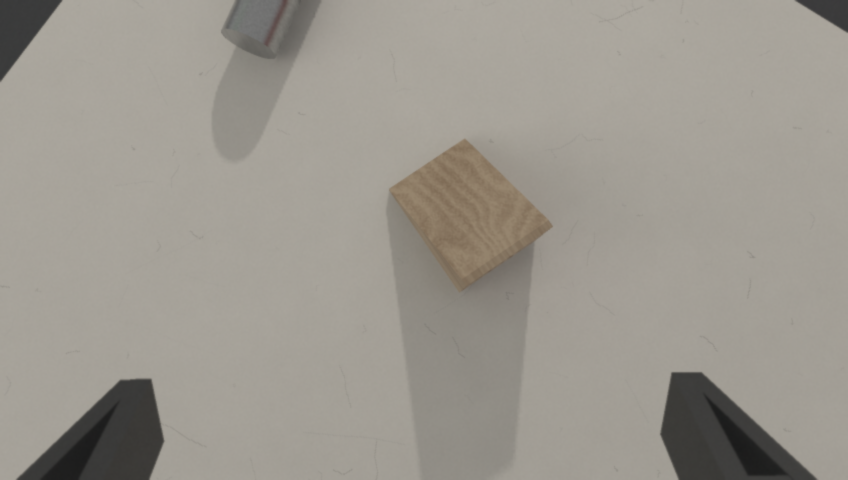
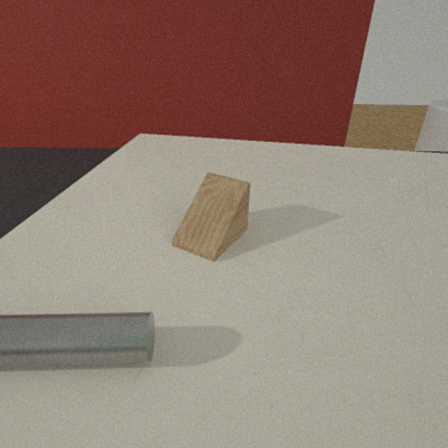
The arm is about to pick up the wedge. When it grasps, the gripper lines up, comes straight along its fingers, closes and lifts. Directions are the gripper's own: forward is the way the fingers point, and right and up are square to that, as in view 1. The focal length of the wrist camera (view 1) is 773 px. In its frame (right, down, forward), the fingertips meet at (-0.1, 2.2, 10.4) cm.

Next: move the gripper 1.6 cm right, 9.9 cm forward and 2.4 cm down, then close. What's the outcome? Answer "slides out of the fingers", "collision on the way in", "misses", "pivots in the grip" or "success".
success

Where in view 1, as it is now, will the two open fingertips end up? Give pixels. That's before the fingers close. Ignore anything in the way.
(341, 231) and (600, 228)

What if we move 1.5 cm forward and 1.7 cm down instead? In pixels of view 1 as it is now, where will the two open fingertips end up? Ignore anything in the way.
(202, 430) and (622, 424)

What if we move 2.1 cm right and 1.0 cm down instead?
(317, 464) and (800, 457)
